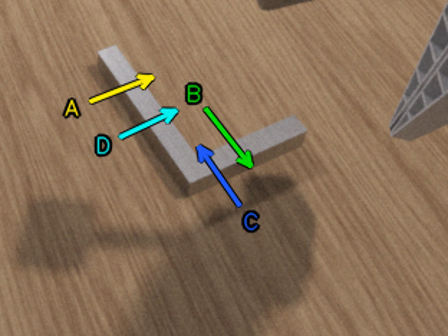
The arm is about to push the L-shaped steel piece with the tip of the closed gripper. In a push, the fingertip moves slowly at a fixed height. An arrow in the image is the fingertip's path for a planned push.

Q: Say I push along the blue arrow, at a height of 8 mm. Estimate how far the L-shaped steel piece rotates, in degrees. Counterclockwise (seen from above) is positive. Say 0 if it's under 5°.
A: 0

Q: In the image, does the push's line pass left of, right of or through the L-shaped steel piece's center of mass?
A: Through it

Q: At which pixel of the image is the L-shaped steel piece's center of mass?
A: (186, 129)

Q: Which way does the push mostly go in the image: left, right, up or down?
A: up
